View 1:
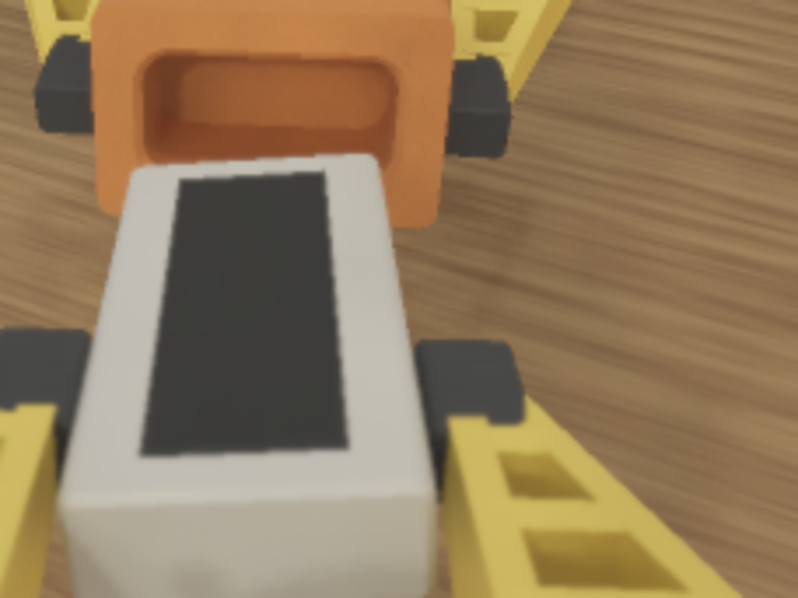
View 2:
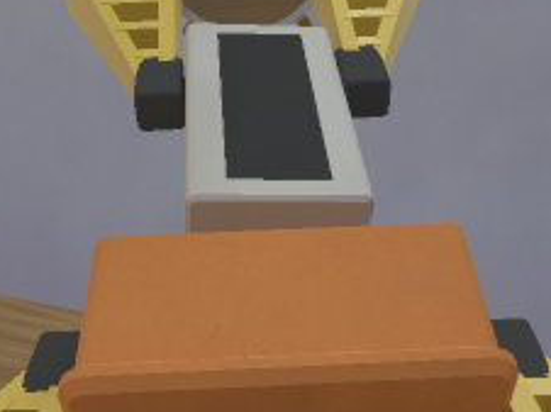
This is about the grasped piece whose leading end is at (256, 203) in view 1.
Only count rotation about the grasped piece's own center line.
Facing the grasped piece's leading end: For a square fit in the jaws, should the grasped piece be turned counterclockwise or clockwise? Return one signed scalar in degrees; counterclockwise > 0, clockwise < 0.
5
